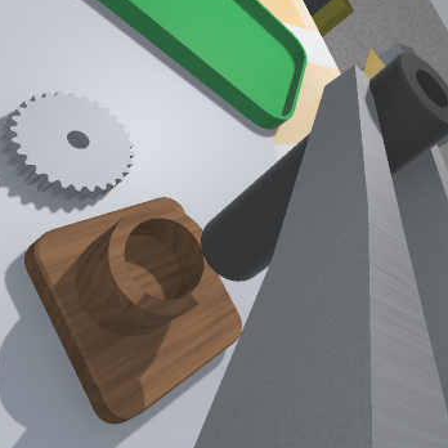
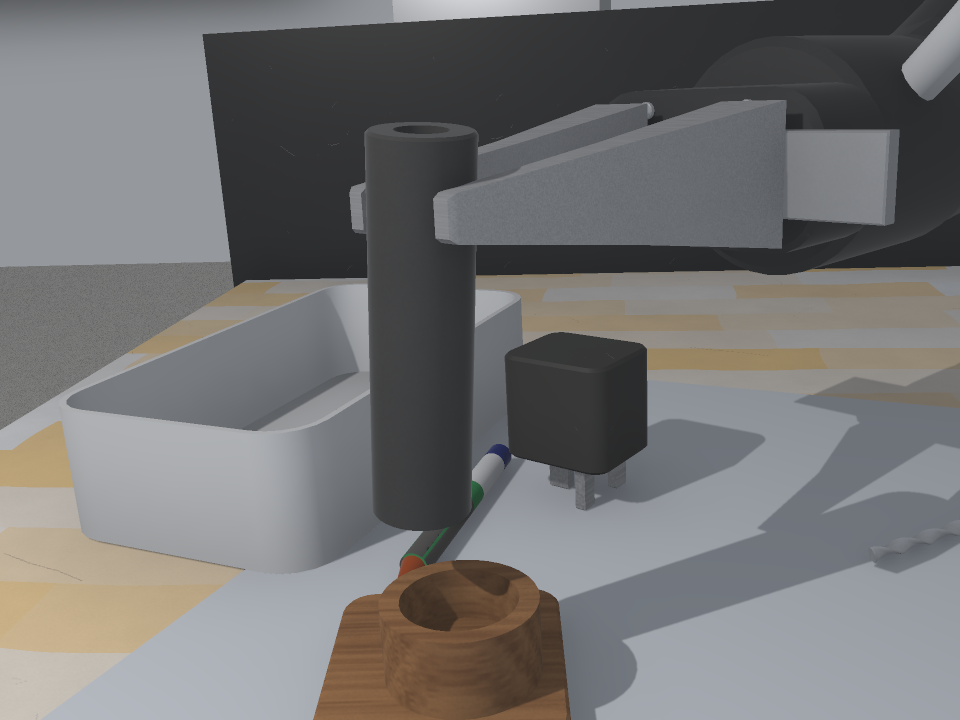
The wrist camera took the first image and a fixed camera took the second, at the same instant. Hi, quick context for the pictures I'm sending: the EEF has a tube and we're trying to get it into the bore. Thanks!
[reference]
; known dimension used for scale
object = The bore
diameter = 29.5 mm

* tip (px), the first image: (234, 247)
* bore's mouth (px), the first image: (166, 257)
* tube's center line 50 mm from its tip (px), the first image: (328, 171)
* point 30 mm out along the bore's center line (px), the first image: (221, 219)
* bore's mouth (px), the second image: (459, 598)
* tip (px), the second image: (422, 505)
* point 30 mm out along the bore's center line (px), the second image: (451, 485)
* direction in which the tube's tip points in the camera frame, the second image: [-0.02, 0.93, 0.36]
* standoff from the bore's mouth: 20.9 mm
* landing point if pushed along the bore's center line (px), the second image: (427, 581)
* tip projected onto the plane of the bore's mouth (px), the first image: (196, 271)
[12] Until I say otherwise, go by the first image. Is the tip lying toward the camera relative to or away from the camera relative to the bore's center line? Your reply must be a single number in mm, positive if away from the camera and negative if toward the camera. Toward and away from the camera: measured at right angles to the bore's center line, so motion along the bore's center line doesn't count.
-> +7.1
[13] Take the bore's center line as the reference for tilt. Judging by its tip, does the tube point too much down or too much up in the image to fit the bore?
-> down
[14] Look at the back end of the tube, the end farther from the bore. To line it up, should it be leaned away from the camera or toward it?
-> Away
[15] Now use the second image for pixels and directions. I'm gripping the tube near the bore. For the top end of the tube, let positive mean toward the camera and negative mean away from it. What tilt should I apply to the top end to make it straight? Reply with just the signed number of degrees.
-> -4.4
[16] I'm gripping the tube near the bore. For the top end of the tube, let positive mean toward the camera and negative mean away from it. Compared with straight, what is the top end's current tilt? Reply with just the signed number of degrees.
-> 4.4
